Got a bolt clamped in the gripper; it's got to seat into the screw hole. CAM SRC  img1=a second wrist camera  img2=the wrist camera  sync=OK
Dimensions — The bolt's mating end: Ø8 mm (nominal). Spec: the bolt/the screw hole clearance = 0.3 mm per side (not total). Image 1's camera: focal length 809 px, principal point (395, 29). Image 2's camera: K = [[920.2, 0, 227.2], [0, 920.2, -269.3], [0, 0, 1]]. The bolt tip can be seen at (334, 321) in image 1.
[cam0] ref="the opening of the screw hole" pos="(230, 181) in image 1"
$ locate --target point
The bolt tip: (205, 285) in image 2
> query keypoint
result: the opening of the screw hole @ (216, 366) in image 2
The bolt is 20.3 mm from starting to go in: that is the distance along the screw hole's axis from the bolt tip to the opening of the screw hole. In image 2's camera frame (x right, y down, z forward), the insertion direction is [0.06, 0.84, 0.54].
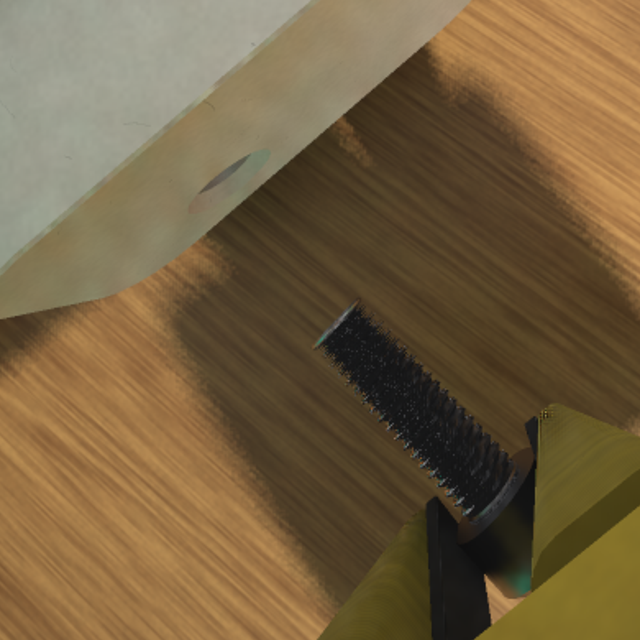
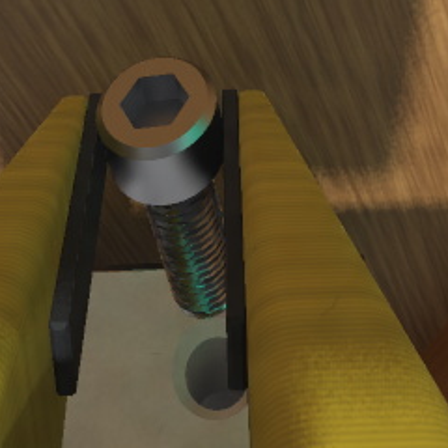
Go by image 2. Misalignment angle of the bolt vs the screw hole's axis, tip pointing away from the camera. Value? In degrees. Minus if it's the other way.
-5
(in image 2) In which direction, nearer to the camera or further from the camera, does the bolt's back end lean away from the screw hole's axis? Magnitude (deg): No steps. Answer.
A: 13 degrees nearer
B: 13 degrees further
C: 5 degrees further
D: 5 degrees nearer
C
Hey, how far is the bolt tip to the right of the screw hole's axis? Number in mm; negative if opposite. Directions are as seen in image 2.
0
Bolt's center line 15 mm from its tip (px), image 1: (429, 423)
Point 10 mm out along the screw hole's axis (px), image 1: (280, 248)
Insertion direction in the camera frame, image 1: [-0.64, -0.73, 0.26]
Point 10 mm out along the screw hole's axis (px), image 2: (211, 329)
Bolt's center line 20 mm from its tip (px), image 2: (176, 178)
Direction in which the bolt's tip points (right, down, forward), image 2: [0.15, 0.86, 0.48]
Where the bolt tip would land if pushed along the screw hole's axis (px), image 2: (216, 366)
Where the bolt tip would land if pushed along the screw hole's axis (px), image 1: (230, 181)
